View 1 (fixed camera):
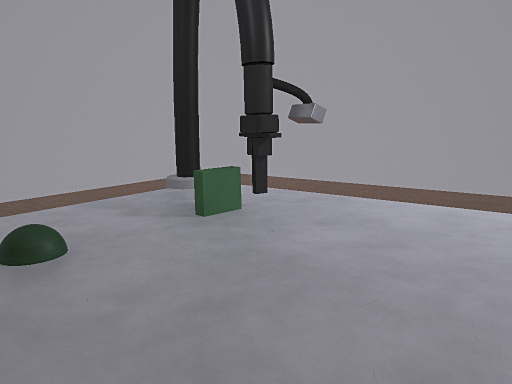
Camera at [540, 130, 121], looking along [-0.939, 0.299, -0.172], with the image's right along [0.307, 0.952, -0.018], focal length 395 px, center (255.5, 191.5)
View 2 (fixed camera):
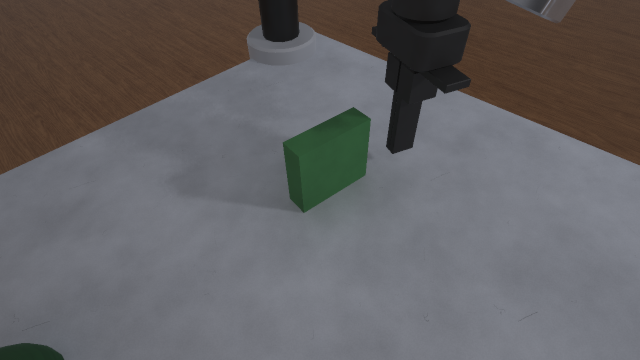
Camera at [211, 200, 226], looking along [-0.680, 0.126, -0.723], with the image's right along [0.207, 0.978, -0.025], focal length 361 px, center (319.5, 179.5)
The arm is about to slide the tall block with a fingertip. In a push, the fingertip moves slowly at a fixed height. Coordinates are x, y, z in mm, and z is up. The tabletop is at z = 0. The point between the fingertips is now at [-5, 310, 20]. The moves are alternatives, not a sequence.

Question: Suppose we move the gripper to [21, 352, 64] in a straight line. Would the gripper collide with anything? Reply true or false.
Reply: false

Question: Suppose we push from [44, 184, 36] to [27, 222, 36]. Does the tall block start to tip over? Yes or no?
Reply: No

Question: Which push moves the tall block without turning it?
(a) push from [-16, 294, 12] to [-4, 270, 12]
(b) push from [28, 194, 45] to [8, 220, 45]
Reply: (a)

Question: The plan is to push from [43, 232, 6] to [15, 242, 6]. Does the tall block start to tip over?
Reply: No

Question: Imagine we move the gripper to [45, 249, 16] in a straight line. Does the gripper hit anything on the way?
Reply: No.

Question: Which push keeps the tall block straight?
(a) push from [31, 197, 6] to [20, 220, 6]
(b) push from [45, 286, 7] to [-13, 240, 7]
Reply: (a)

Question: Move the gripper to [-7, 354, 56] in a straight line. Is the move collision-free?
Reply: Yes
